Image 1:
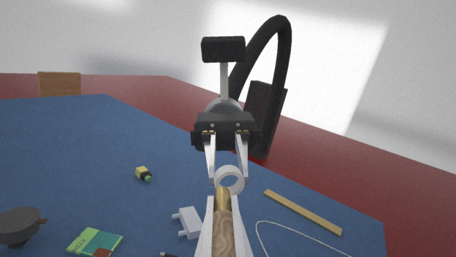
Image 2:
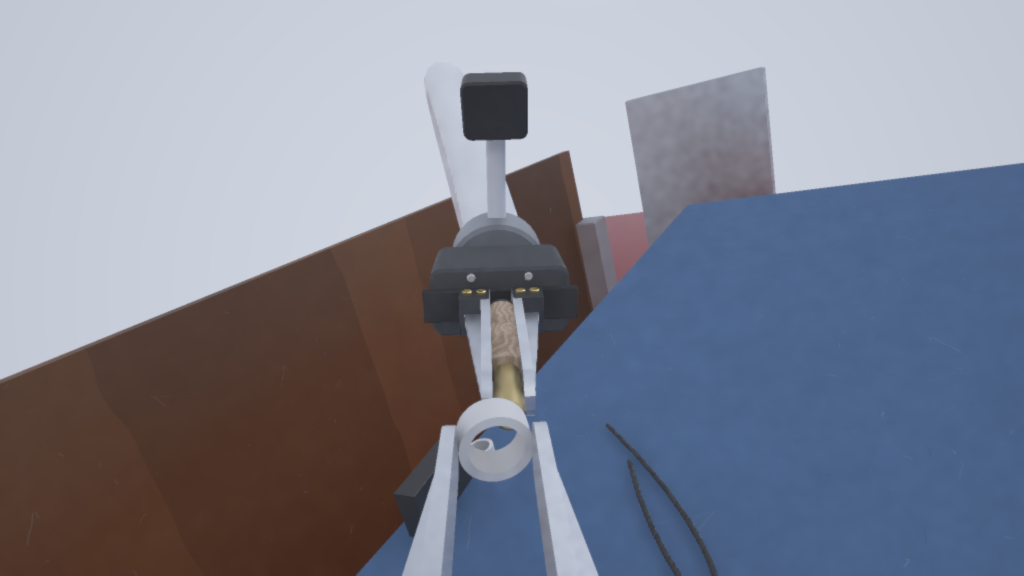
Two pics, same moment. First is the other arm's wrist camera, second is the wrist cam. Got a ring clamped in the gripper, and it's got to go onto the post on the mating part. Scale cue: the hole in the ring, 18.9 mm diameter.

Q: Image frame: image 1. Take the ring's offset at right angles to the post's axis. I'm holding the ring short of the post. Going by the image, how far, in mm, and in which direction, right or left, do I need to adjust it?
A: 6.8 mm, left
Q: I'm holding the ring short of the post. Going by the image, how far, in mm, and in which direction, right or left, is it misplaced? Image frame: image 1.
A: 6.8 mm, right
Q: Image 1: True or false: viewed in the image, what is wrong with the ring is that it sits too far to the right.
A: True
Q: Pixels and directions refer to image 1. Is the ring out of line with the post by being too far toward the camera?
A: Yes
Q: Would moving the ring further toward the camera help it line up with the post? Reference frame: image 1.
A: No
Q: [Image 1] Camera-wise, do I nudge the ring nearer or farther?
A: farther
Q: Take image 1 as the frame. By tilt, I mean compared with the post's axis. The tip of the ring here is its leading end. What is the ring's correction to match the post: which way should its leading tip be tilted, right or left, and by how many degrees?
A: Left, 7 degrees
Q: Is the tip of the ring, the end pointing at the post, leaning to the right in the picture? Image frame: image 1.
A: Yes
